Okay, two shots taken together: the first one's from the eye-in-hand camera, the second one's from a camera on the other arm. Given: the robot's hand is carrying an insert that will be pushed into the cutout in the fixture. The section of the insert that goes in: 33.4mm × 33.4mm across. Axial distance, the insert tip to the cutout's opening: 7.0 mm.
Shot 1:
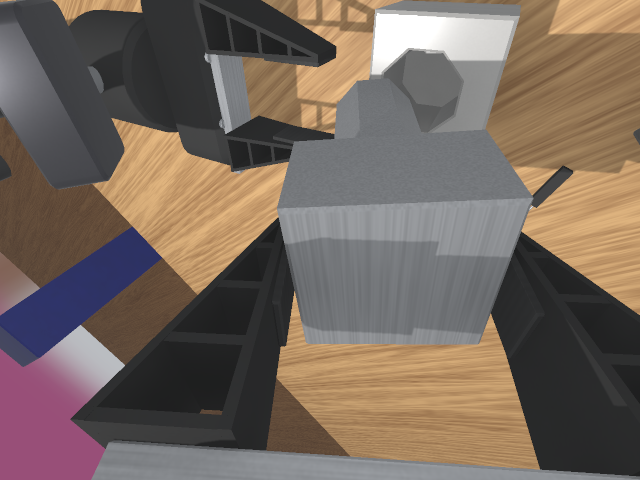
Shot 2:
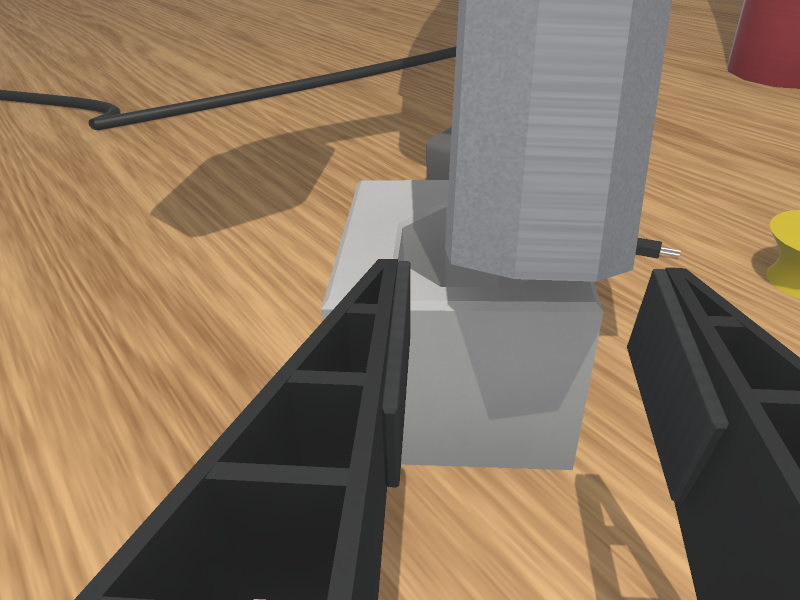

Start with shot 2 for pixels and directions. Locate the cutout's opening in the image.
[475, 239]
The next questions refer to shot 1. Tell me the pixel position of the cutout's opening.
[418, 94]
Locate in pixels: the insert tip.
[372, 116]
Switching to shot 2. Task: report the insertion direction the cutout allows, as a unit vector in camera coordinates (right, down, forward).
[0.05, 0.80, 0.60]
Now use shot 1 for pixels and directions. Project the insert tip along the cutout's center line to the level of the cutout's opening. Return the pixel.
[376, 111]
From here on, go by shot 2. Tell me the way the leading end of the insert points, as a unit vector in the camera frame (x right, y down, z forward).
[-0.03, 0.96, 0.28]
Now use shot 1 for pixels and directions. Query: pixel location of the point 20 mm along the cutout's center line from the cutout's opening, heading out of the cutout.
[407, 107]
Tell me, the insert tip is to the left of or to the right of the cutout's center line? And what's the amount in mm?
Left, 18 mm
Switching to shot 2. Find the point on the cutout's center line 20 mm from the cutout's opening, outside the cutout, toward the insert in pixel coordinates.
[478, 156]
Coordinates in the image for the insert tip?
[533, 258]
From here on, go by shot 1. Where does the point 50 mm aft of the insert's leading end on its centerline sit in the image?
[379, 169]
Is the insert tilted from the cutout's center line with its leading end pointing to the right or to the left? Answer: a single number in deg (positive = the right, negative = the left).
-21
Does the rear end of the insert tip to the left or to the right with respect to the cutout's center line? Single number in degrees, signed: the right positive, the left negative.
21
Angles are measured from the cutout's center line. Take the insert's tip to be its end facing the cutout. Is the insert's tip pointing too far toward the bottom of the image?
No
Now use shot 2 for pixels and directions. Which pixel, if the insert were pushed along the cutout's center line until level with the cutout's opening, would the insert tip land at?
[531, 288]
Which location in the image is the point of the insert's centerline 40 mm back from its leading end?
[555, 35]
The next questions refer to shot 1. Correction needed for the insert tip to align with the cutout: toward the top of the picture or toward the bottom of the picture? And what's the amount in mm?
Up, 11 mm
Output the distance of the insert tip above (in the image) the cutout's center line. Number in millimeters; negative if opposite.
-11
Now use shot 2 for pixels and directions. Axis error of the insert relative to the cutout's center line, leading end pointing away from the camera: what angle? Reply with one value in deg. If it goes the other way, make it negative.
-21
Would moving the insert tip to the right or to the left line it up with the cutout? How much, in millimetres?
Left, 12 mm
